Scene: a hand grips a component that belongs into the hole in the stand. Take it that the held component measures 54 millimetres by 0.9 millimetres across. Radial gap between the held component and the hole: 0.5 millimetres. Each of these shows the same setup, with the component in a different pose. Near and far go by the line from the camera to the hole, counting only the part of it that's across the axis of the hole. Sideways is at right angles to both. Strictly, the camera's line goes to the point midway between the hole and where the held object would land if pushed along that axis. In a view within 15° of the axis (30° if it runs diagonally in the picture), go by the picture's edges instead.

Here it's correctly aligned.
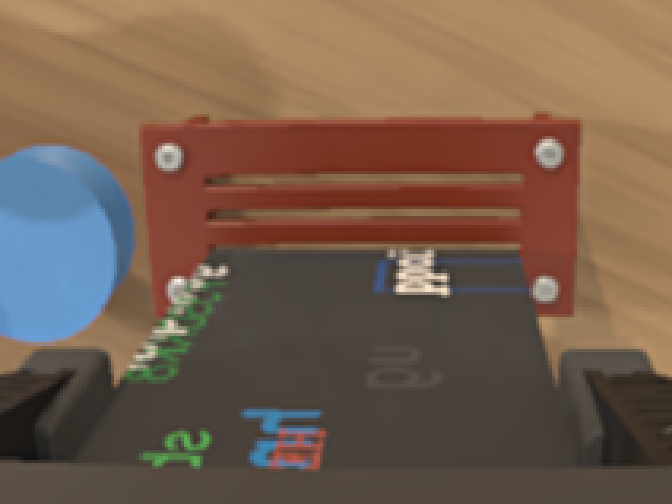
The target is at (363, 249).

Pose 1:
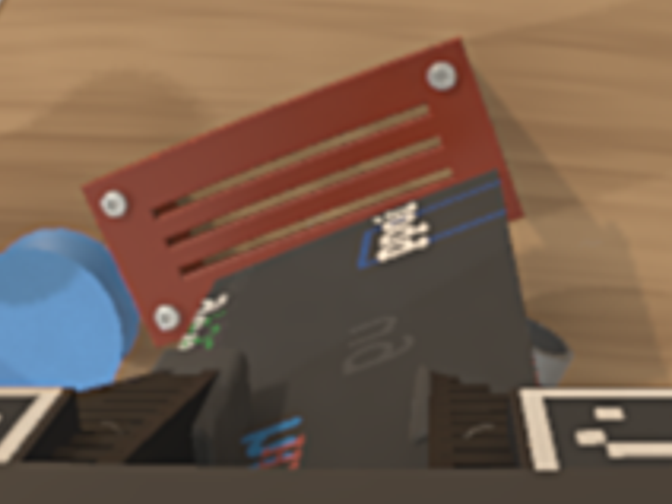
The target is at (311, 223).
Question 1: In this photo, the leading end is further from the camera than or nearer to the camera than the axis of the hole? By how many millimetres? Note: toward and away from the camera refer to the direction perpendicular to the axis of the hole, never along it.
Nearer, 5.2 mm
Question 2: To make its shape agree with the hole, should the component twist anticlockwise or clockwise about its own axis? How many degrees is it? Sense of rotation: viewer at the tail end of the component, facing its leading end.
Clockwise, 2°
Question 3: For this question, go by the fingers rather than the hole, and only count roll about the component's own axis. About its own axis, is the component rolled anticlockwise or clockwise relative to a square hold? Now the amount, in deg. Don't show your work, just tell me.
Anticlockwise, 22°
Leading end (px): (352, 226)

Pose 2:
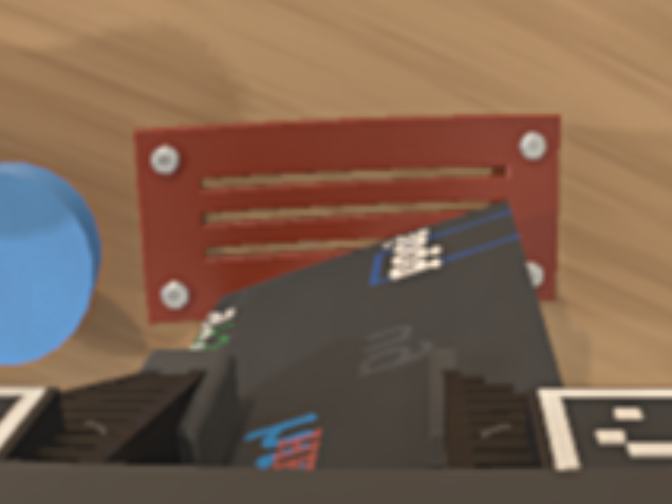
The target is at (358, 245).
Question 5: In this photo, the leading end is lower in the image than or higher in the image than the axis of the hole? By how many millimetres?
Higher, 0.3 mm
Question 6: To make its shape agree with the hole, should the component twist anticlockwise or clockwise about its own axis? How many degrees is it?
Clockwise, 19°
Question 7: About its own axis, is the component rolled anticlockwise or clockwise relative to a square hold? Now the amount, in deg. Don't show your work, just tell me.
Anticlockwise, 19°
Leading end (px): (361, 250)

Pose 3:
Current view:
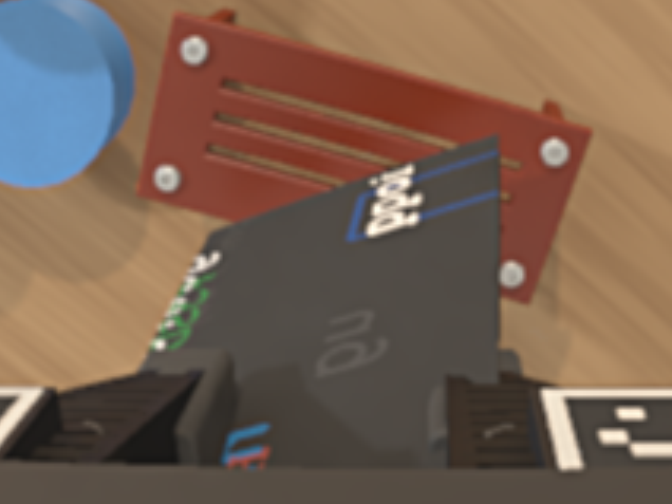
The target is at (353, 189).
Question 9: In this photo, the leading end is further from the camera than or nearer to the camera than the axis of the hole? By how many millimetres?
Nearer, 3.5 mm
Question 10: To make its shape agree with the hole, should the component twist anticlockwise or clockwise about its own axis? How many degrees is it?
Clockwise, 37°
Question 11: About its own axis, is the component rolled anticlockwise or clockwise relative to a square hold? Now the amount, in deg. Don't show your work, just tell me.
Anticlockwise, 21°
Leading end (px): (348, 184)

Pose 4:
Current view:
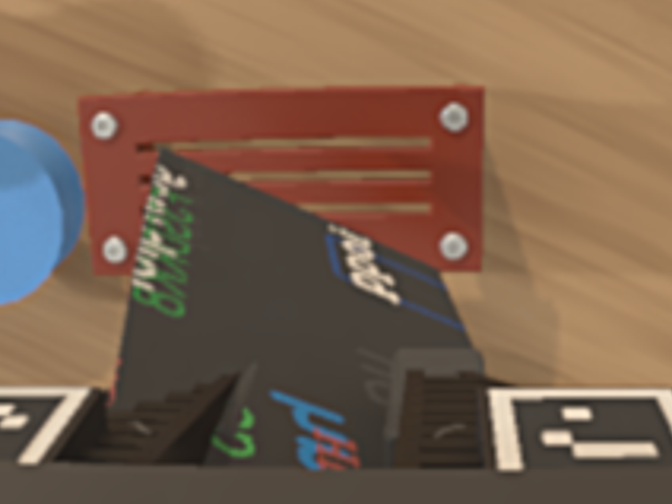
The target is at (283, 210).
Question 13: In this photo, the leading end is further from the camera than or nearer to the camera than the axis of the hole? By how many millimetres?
Nearer, 6.0 mm
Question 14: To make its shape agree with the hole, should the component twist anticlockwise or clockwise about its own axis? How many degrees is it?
Anticlockwise, 29°
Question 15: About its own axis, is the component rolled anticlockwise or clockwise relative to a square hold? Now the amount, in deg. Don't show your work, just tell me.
Clockwise, 30°
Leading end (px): (303, 210)

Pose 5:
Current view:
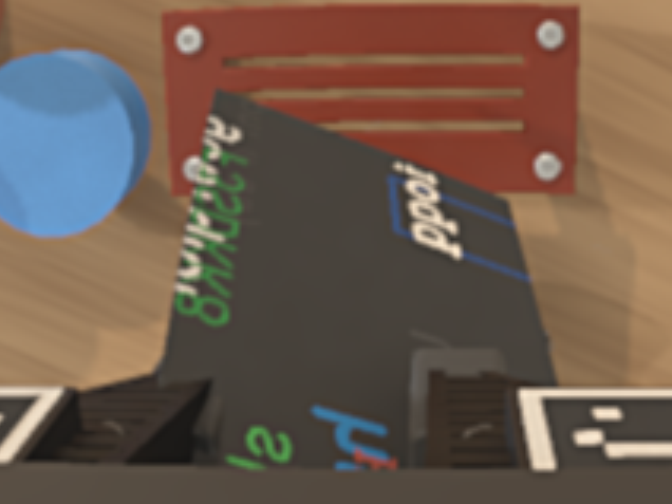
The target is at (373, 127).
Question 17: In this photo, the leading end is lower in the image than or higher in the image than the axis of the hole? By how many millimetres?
Lower, 0.2 mm
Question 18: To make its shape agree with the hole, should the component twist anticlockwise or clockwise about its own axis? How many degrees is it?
Anticlockwise, 26°
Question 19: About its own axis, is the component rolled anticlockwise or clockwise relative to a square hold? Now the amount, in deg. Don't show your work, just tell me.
Clockwise, 27°
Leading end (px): (367, 145)

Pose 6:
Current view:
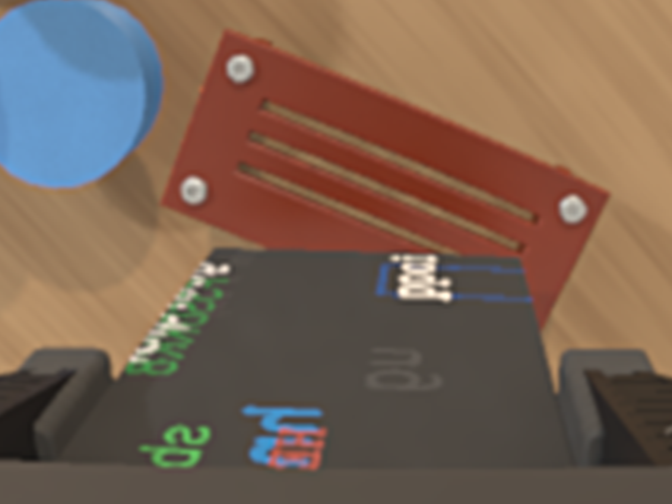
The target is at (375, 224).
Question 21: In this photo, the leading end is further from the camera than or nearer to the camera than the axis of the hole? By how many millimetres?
Further, 2.8 mm
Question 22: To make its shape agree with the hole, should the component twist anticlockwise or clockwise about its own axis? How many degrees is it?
Clockwise, 22°
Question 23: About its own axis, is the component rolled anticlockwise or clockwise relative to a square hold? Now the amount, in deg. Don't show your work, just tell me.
Clockwise, 2°
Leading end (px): (365, 253)

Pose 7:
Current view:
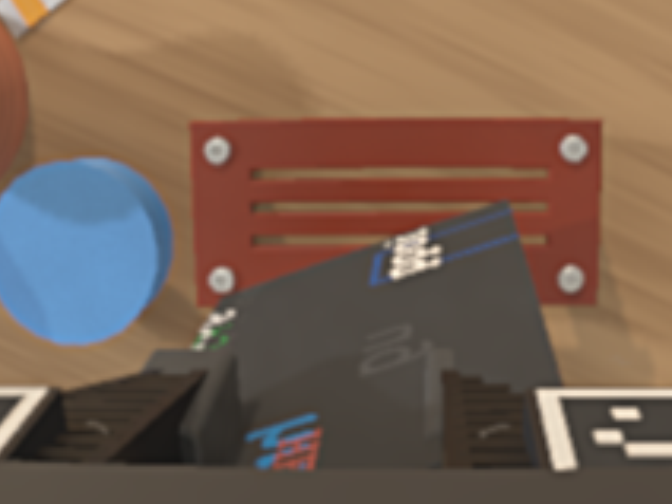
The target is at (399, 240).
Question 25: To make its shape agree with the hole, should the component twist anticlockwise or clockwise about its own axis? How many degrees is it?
Clockwise, 19°
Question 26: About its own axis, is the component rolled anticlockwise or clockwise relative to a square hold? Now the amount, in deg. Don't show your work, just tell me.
Anticlockwise, 19°
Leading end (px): (361, 250)
